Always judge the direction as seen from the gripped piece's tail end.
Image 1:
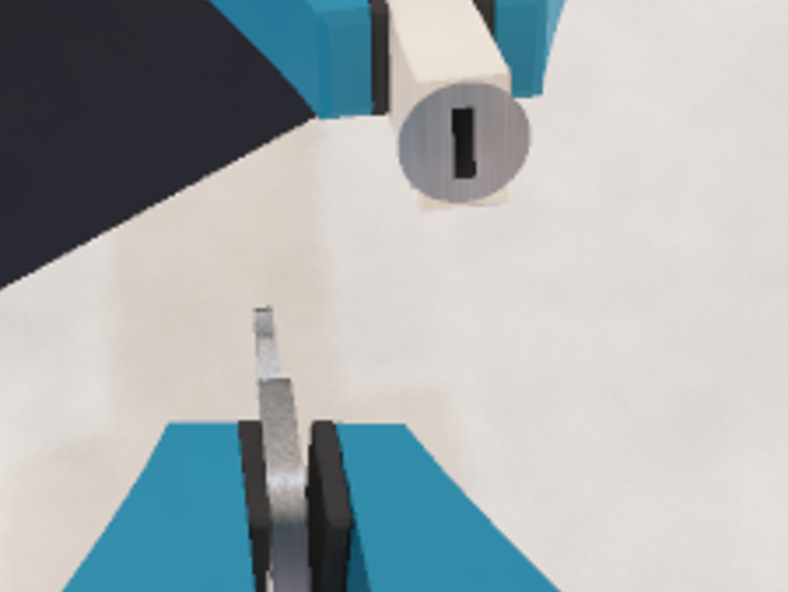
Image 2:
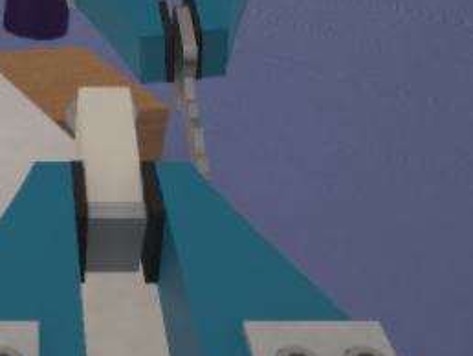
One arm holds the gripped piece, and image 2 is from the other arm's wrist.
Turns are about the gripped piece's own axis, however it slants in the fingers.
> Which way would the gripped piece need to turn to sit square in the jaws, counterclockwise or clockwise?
Clockwise
